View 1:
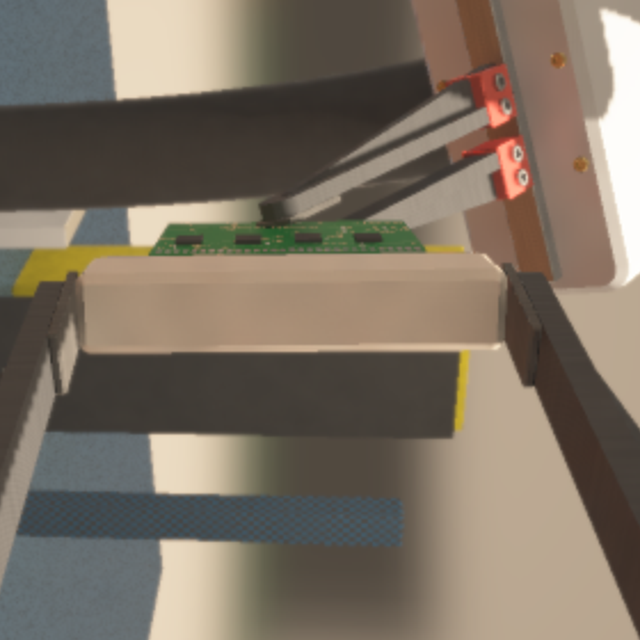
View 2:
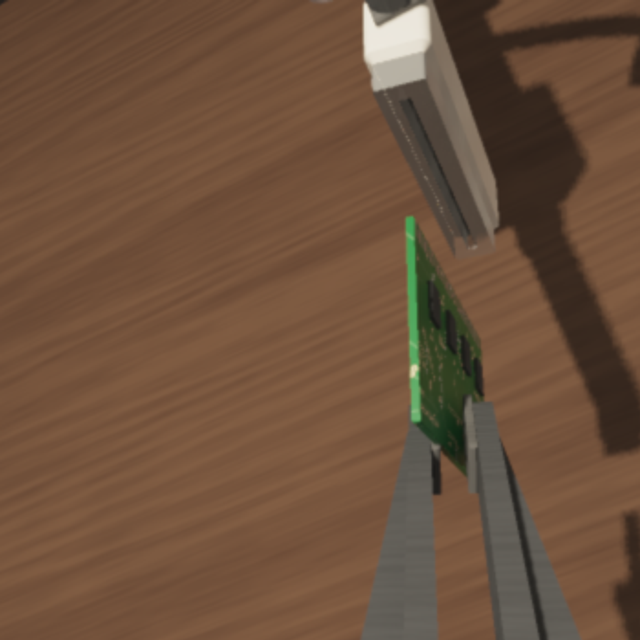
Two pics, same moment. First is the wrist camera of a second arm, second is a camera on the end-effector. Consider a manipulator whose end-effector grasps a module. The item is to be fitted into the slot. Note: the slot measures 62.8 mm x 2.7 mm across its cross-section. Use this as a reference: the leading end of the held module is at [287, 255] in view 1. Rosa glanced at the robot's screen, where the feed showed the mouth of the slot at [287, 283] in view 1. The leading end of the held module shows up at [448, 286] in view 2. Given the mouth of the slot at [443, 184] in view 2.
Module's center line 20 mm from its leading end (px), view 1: [286, 239]
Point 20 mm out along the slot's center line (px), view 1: [286, 262]
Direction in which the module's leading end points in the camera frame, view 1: [-0.04, 0.23, -0.97]
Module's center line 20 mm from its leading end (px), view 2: [452, 366]
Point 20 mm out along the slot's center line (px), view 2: [447, 257]
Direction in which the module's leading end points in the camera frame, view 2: [-0.03, -0.95, 0.30]
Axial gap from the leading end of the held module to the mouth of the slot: 28 mm
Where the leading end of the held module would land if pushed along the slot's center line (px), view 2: [443, 184]
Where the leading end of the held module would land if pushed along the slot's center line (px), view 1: [289, 283]

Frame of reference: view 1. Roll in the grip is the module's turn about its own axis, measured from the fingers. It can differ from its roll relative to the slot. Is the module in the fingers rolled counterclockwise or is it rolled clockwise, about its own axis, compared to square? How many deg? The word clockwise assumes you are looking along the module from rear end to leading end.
15° counterclockwise

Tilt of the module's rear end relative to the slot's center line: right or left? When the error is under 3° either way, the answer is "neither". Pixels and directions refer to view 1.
neither

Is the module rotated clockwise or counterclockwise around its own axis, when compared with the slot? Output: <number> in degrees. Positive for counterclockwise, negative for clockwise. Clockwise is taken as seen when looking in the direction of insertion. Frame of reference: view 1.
0

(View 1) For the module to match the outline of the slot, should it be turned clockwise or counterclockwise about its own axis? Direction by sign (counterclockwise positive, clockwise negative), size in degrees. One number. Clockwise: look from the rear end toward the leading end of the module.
0
